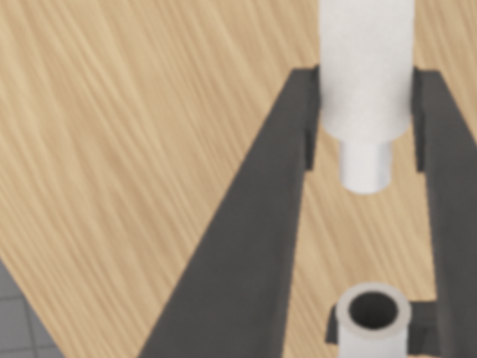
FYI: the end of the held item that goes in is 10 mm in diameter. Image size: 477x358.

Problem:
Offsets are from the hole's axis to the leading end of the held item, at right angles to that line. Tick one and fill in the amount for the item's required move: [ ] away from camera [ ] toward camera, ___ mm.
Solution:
Toward camera, 1 mm
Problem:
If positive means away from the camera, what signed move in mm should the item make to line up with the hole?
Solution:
-1 mm
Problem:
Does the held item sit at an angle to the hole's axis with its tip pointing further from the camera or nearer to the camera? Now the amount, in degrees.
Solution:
0.1° nearer
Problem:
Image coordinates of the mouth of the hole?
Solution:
(373, 310)
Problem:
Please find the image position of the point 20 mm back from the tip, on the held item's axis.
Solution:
(365, 89)
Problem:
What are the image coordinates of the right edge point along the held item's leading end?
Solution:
(383, 182)
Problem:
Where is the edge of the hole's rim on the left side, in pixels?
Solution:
(347, 309)
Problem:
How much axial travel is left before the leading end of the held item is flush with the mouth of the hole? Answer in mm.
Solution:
30 mm
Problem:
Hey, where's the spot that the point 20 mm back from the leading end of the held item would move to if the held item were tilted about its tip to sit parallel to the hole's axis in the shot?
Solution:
(366, 89)
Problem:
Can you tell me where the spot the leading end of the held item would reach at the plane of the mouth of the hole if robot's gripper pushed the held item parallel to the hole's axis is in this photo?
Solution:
(363, 304)
